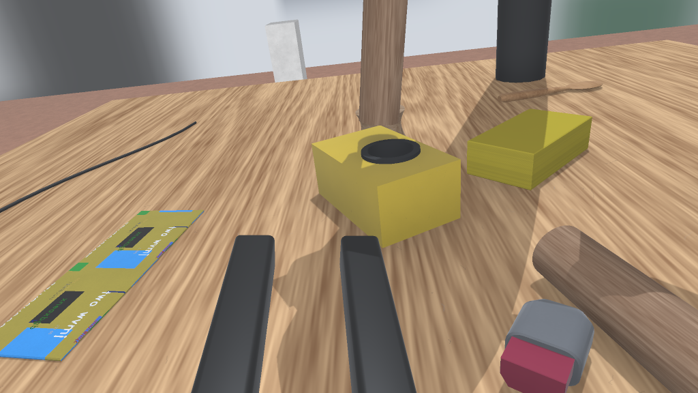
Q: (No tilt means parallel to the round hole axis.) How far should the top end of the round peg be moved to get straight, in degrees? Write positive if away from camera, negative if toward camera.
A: -4.3°
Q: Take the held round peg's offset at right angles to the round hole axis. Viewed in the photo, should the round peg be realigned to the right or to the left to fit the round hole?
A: Right
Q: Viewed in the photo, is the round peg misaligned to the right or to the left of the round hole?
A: Left
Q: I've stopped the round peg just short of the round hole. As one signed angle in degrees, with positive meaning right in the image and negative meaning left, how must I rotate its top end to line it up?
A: -7.6°
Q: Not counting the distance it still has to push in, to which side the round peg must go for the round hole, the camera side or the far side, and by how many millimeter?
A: To the camera side, 28.1 mm.
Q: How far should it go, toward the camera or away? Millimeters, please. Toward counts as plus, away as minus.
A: +28.1 mm
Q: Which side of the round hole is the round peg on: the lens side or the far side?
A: the far side
